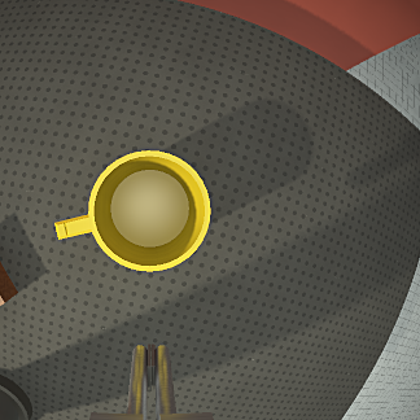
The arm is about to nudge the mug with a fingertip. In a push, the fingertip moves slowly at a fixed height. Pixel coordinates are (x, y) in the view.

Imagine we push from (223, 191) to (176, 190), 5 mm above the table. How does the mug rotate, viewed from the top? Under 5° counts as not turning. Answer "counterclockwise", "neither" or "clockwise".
counterclockwise
